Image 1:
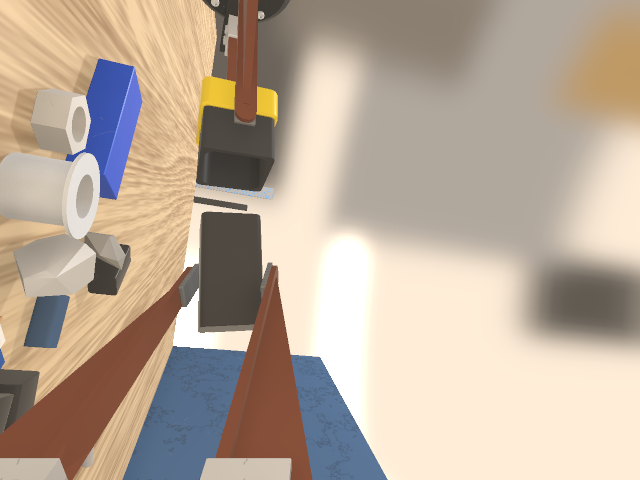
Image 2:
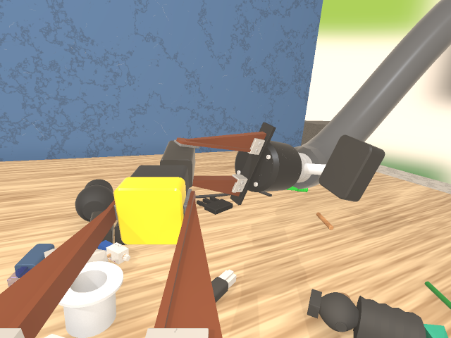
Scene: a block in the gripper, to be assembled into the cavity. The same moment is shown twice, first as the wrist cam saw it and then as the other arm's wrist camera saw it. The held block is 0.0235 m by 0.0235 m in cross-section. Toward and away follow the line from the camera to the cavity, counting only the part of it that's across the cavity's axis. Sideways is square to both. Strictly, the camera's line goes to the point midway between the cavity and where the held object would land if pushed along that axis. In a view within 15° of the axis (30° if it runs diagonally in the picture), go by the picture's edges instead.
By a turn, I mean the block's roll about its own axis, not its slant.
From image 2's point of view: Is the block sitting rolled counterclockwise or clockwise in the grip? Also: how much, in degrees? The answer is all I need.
counterclockwise, 20°

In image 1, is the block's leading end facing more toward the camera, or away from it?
away

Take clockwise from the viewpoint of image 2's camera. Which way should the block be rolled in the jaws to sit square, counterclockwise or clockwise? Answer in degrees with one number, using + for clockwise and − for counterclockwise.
20
